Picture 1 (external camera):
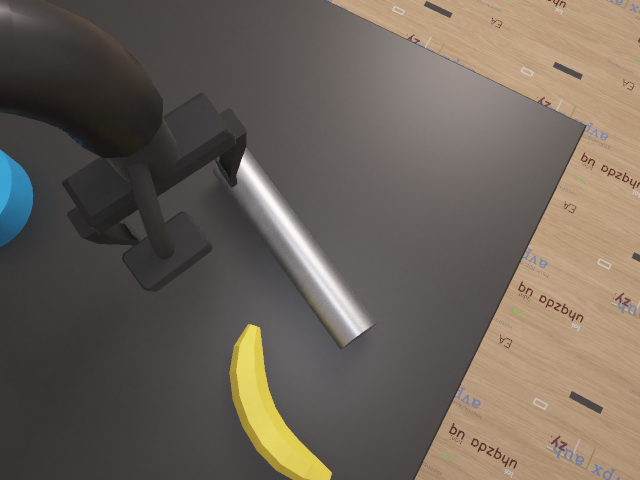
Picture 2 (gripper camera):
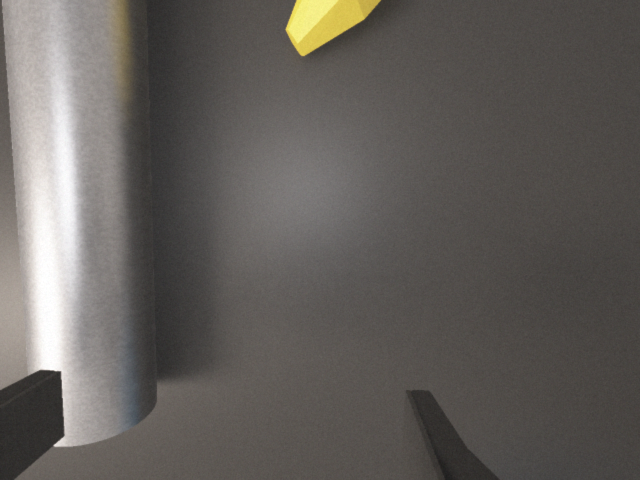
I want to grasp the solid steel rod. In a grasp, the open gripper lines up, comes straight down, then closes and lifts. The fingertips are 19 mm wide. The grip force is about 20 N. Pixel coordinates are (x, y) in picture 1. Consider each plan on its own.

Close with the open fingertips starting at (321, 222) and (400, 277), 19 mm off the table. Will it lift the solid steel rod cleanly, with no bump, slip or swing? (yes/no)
no

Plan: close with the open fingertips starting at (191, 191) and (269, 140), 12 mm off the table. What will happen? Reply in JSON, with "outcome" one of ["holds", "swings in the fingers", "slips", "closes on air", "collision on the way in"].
{"outcome": "swings in the fingers"}
